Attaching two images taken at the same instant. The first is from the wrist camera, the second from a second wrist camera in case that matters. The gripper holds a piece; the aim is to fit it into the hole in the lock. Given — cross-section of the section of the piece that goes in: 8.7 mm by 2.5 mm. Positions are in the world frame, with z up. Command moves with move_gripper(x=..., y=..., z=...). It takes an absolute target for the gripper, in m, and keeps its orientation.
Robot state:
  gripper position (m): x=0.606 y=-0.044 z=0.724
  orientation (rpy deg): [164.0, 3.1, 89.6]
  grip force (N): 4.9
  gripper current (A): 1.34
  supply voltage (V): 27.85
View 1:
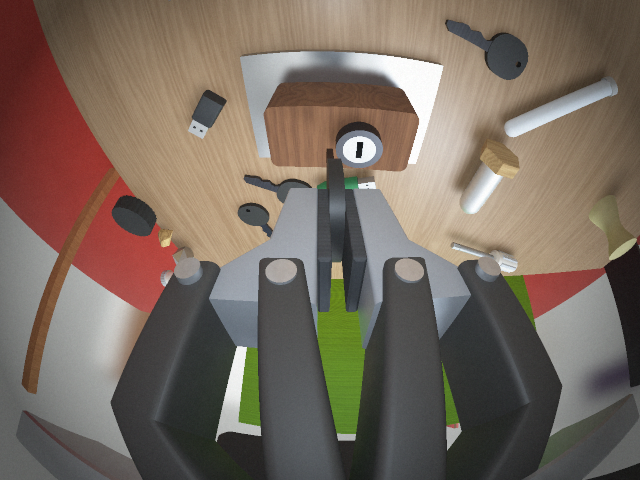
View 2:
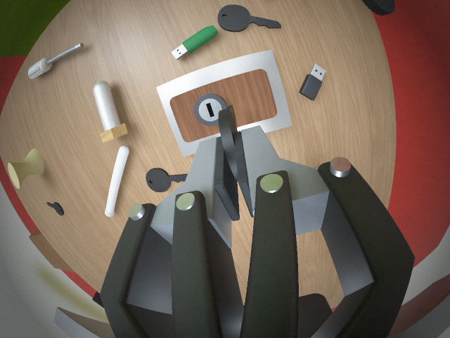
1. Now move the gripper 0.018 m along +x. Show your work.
Now at x=0.606 y=-0.044 z=0.724
Move by x=0.018 y=0.000 z=0.000
x: 0.606 + 0.018 = 0.624
y: -0.044 + 0.000 = -0.044
z: 0.724 + 0.000 = 0.724
Answer: move_gripper(x=0.624, y=-0.044, z=0.724)

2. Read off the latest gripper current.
1.34 A
